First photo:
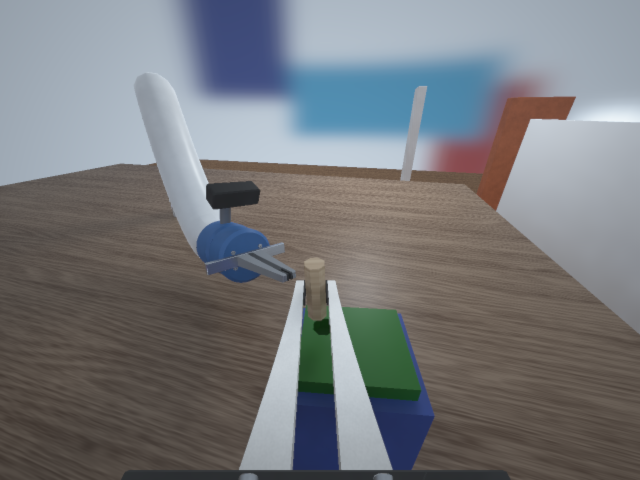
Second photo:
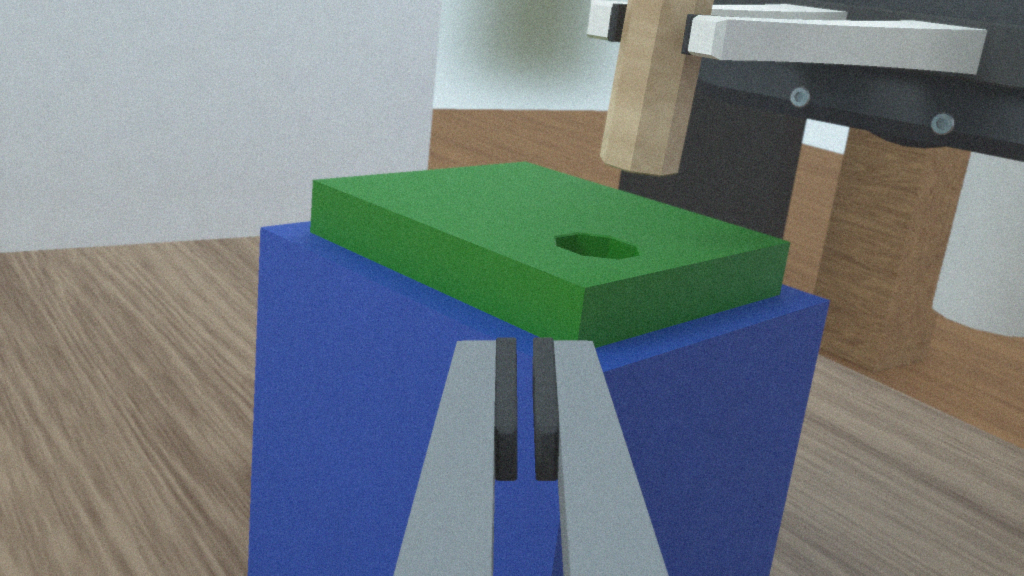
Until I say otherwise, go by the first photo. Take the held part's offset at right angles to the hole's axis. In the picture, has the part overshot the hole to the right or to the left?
It has overshot to the left.

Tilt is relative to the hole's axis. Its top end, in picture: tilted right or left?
left

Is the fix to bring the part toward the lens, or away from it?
Away from the lens, 2.3 mm.
